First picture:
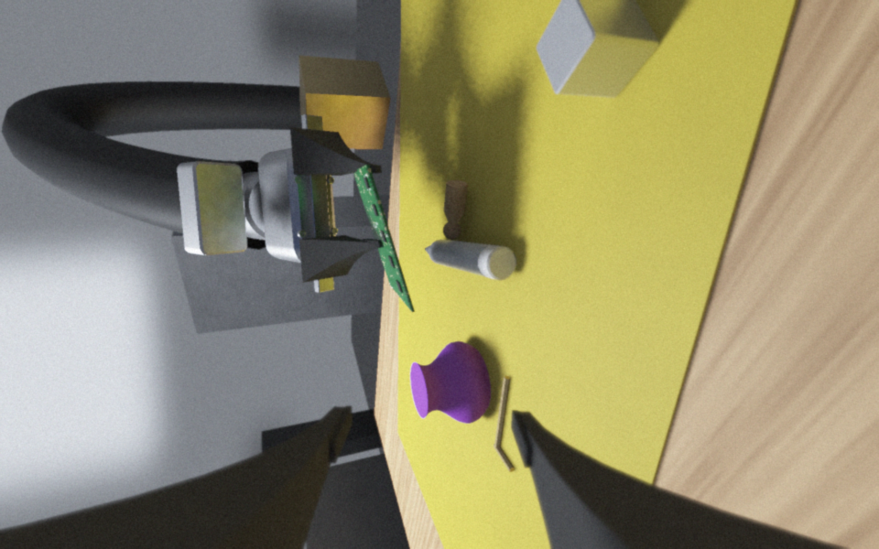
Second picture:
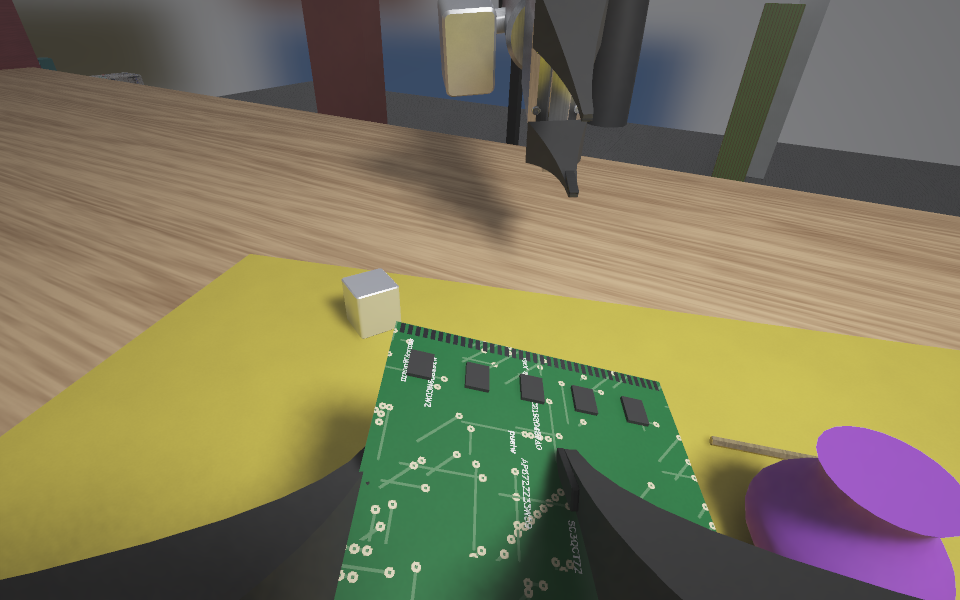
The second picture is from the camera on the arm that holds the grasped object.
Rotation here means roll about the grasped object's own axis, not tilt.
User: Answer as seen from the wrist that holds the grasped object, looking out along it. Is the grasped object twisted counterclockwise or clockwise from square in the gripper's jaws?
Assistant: clockwise
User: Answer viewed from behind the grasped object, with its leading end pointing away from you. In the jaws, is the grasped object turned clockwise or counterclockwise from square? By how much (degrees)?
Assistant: clockwise, 15 degrees
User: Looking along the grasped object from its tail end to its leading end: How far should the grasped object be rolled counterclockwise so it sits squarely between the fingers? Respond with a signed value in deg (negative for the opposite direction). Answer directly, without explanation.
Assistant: 15
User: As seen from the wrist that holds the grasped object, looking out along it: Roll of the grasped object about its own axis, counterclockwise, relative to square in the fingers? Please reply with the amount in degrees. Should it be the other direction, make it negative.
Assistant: -15
